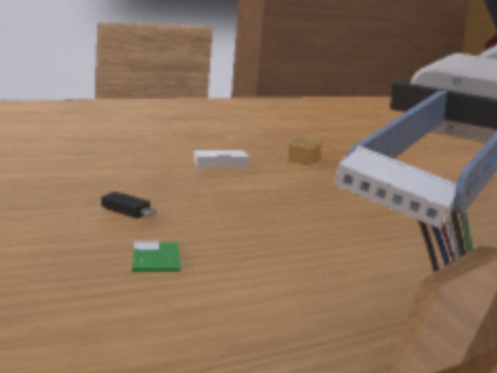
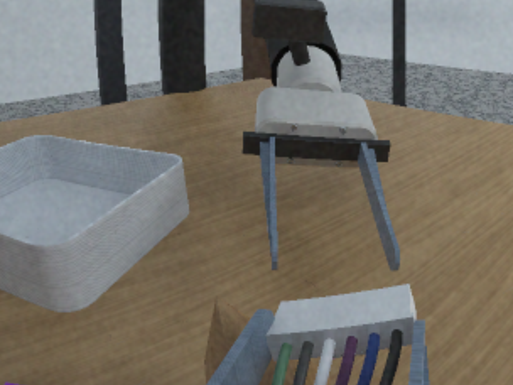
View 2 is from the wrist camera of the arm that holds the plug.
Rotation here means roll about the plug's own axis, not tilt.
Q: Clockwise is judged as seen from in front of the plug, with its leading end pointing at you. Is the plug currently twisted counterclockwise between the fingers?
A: No

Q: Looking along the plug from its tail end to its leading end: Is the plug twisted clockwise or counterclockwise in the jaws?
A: Counterclockwise

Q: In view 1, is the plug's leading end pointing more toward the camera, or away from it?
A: Toward
